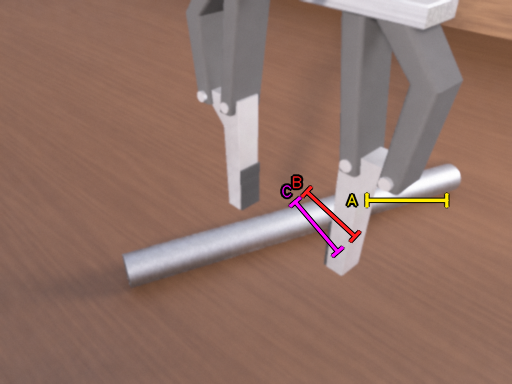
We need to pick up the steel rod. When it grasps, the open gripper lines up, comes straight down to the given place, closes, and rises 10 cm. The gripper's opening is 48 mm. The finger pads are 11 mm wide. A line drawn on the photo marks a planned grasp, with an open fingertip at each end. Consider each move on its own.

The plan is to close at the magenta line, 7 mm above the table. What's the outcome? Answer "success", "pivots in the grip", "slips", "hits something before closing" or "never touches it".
success

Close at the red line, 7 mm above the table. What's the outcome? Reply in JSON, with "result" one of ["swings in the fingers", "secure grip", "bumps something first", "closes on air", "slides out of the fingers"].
{"result": "secure grip"}
